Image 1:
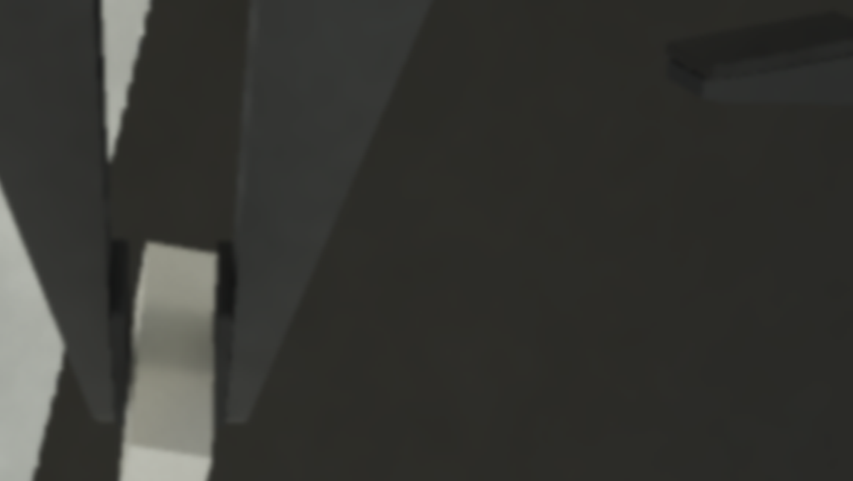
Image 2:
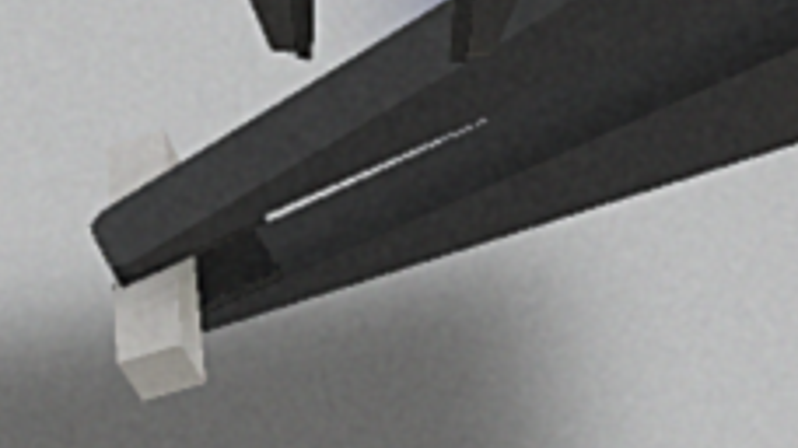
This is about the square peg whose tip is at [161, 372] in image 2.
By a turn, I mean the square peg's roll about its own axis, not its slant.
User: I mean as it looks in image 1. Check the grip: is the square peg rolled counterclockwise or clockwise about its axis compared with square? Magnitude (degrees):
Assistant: 9 degrees clockwise
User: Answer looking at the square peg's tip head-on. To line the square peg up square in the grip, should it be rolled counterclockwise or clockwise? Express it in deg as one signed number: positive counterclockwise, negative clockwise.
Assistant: -9
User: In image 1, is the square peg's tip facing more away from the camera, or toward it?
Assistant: Away
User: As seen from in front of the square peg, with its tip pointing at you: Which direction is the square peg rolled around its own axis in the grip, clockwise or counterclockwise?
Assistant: Counterclockwise
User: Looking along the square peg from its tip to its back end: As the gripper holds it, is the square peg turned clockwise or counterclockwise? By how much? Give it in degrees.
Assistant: 9 degrees counterclockwise
